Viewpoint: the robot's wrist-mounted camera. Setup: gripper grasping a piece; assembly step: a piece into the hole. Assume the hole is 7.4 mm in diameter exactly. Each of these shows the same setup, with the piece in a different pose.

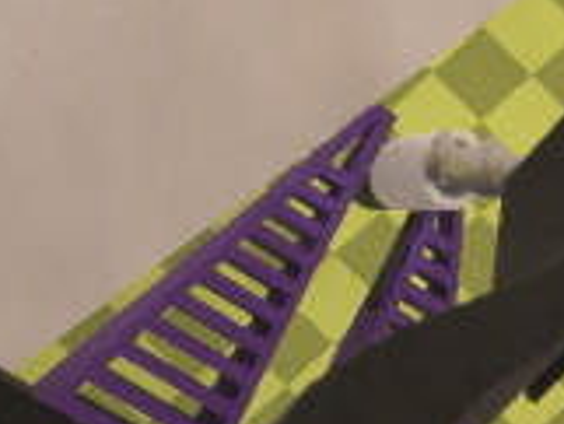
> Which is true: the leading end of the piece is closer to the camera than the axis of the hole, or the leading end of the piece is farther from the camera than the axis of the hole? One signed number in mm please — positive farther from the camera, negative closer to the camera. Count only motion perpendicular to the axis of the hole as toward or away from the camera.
-3

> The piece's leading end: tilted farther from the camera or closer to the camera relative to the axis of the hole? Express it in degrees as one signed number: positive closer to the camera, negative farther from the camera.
-1

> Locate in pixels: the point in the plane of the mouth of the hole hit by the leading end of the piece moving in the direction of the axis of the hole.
[433, 156]

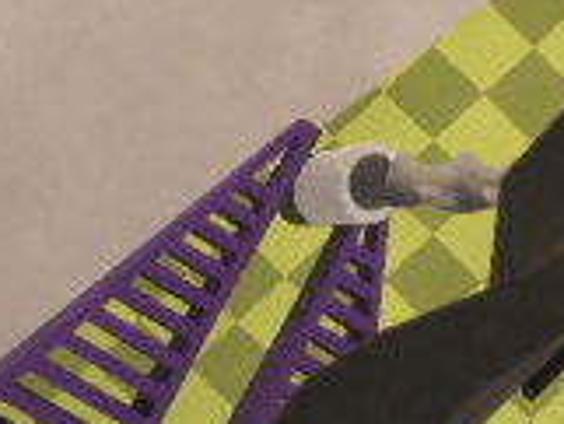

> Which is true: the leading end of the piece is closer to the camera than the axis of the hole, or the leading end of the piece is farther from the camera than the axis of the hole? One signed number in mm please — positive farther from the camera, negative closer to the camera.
0

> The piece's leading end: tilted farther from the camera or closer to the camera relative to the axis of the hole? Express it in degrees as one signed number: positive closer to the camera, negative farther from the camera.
+5

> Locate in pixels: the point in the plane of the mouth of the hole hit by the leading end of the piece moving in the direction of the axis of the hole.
[373, 181]

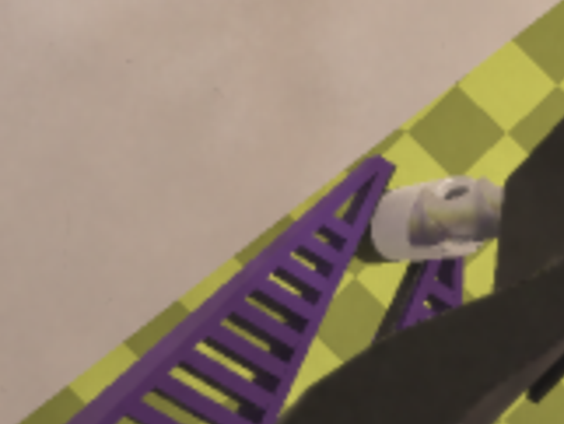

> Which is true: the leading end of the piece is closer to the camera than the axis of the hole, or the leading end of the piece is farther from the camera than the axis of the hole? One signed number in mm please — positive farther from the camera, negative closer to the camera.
-9

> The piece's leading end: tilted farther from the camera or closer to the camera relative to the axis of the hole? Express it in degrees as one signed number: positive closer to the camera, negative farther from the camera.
0

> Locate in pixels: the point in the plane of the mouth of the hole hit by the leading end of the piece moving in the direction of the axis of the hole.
[401, 220]

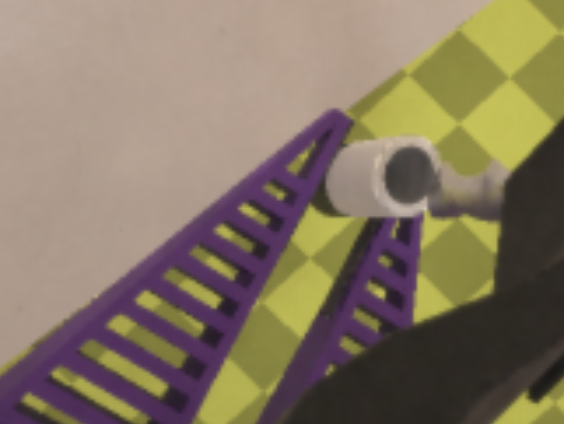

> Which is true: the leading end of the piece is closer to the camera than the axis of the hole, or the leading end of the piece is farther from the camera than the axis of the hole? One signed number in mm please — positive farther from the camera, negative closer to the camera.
+4

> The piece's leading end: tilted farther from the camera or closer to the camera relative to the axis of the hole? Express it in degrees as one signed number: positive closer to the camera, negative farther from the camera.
-1

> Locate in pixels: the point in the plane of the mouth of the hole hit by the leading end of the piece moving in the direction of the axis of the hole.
[434, 190]
